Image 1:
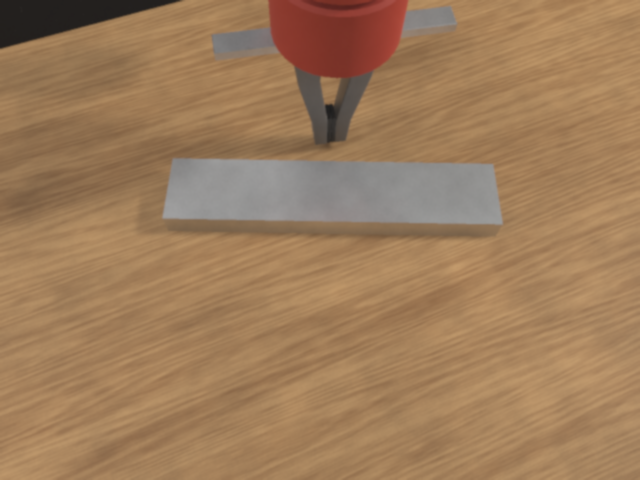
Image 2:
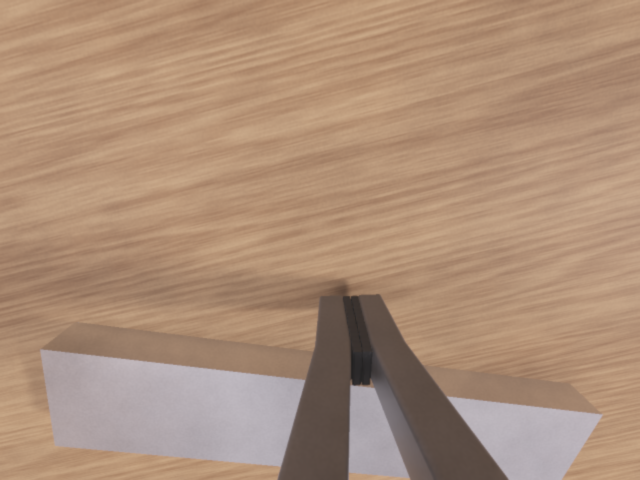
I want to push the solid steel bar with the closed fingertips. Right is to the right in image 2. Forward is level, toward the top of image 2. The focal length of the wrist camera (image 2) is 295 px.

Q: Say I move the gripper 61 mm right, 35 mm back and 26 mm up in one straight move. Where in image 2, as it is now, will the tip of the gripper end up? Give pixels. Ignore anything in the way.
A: (547, 446)

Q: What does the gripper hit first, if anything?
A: Nothing
